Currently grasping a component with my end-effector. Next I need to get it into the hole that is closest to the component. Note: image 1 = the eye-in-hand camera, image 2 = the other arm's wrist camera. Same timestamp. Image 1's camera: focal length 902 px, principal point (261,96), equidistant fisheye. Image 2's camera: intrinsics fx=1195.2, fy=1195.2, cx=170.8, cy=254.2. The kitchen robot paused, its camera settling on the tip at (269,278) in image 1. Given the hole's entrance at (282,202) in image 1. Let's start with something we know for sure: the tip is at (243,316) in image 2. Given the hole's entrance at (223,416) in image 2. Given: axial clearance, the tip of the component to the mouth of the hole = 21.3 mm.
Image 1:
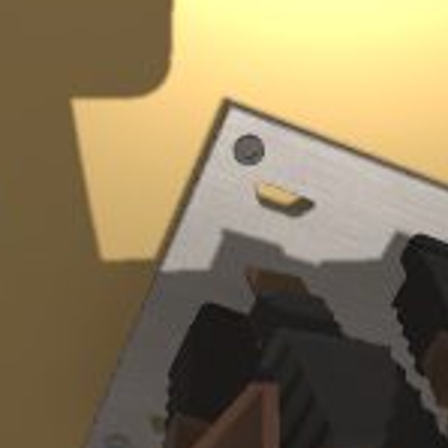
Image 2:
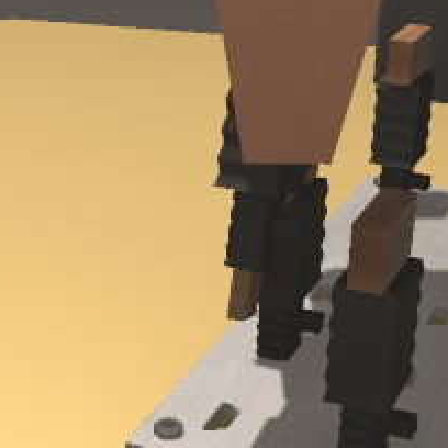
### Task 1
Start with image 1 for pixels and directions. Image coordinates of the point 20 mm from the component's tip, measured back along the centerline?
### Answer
(315,364)
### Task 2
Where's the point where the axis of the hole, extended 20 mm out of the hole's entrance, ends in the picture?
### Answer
(292,257)
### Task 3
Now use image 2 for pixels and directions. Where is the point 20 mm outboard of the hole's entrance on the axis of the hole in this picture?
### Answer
(227,313)
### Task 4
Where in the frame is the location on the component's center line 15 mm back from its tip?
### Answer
(256,226)
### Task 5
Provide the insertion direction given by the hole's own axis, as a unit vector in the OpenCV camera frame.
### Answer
[-0.02, 0.91, 0.41]
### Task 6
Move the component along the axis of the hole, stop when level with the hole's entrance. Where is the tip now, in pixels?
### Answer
(238,427)
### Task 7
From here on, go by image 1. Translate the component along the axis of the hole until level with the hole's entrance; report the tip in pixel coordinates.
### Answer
(262,216)
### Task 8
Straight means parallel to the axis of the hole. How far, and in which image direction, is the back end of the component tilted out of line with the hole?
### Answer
12° to the right
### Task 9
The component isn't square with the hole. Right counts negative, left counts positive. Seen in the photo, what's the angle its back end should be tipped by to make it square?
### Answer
12°
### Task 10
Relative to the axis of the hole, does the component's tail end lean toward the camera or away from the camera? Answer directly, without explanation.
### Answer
away
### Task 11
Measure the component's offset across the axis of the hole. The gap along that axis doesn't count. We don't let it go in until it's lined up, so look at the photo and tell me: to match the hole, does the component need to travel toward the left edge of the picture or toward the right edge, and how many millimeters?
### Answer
Toward the right edge, 3.6 mm
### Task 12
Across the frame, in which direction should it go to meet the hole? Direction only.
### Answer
right
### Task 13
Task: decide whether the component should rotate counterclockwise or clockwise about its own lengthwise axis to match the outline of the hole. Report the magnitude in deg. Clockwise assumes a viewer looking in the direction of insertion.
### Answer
1° clockwise
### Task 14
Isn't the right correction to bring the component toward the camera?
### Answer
Yes
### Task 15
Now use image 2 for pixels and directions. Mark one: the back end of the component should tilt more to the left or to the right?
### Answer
left
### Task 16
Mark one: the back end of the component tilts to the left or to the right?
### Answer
right
